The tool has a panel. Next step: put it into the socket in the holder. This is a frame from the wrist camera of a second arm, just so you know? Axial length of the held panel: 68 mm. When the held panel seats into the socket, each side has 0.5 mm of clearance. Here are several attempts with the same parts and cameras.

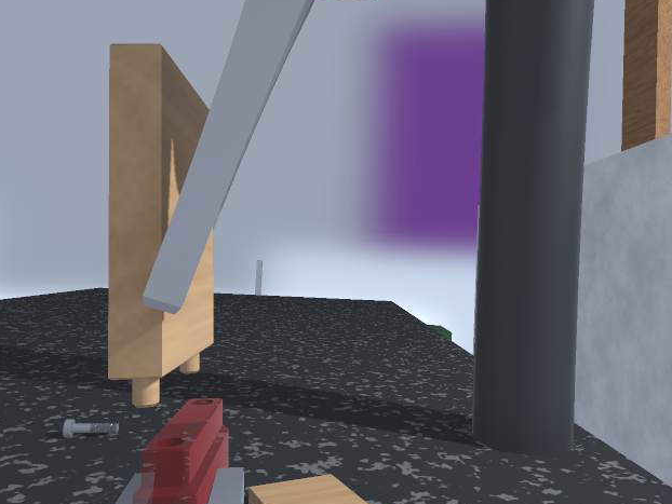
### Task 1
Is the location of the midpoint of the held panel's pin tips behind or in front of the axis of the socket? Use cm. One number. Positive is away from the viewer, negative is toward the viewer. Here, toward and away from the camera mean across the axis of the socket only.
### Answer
-0.65
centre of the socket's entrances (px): (188, 419)
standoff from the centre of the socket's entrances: 0.91 cm

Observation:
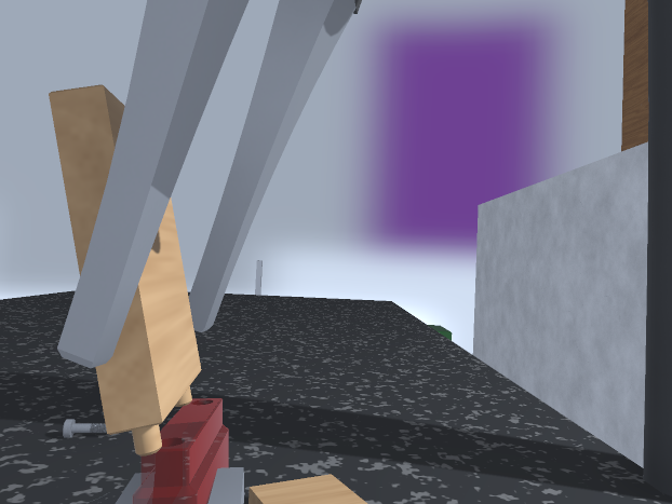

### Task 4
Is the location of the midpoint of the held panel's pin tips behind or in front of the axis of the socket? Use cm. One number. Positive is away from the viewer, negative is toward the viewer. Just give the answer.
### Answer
-0.74
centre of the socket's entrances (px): (188, 419)
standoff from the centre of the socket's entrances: 0.11 cm

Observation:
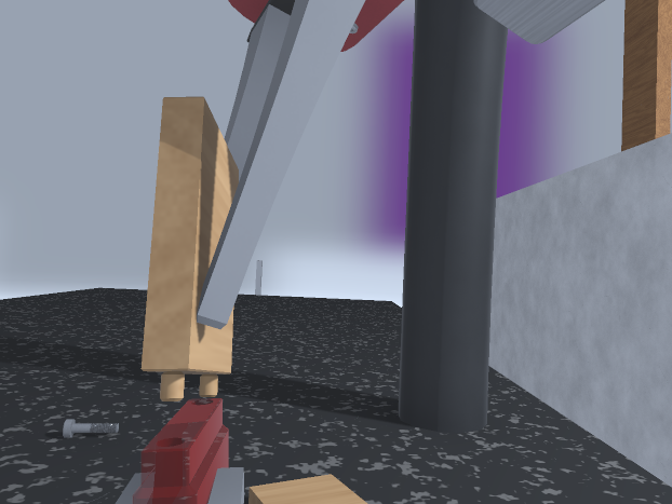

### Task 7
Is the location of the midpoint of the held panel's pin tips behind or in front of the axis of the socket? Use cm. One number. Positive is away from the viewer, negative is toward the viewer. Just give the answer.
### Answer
0.36
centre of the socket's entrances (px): (188, 419)
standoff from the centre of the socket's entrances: 0.38 cm

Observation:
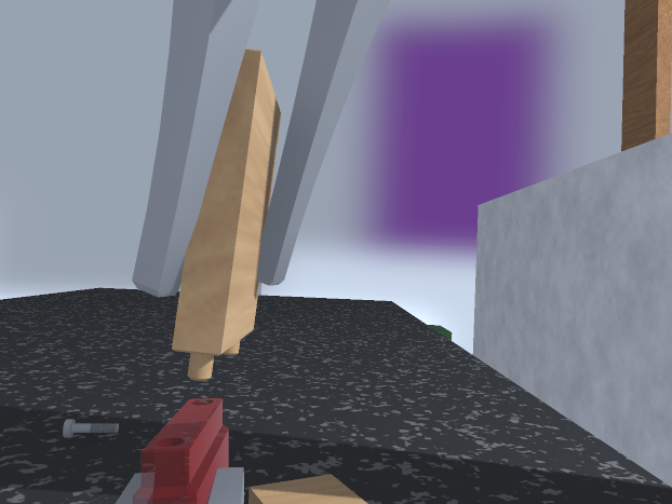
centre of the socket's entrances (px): (188, 419)
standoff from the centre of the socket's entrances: 1.22 cm

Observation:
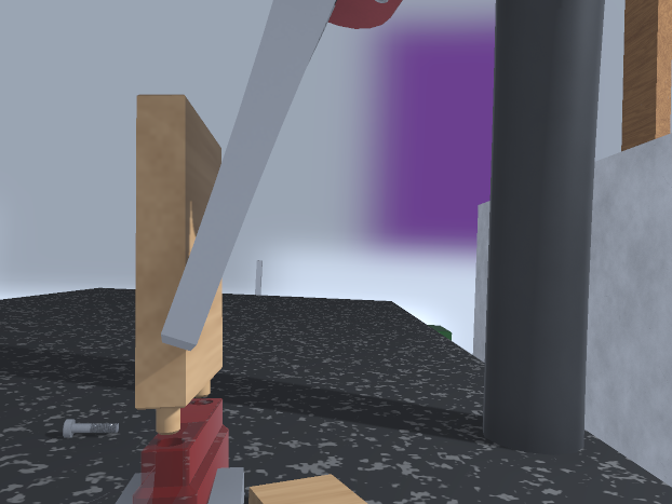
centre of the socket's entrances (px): (188, 419)
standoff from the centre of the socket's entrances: 0.18 cm

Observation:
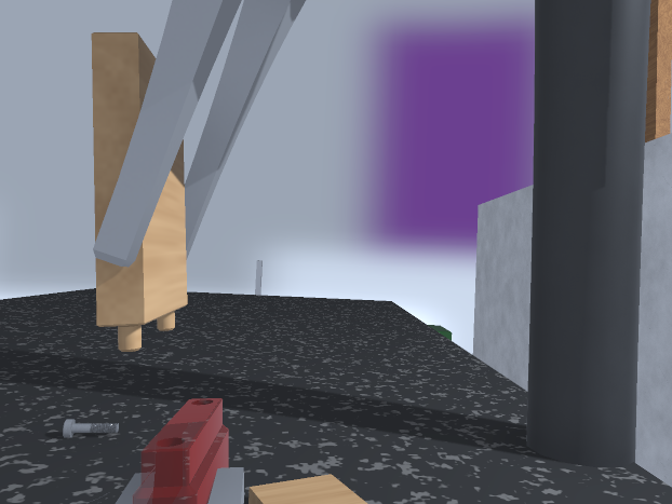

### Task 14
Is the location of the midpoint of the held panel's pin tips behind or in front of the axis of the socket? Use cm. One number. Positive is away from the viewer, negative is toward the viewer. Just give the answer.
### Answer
1.05
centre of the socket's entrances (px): (188, 419)
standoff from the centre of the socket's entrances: 1.77 cm
